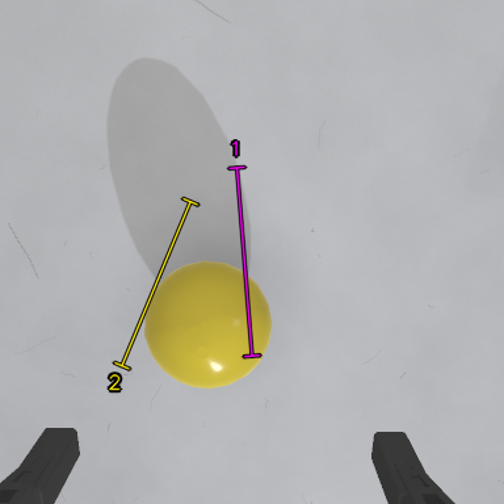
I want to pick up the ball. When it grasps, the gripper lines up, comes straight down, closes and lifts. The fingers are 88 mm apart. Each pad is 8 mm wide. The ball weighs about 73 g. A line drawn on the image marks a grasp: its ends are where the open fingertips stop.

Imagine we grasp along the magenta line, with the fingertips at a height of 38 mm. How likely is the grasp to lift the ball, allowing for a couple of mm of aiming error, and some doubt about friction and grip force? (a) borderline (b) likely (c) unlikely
c
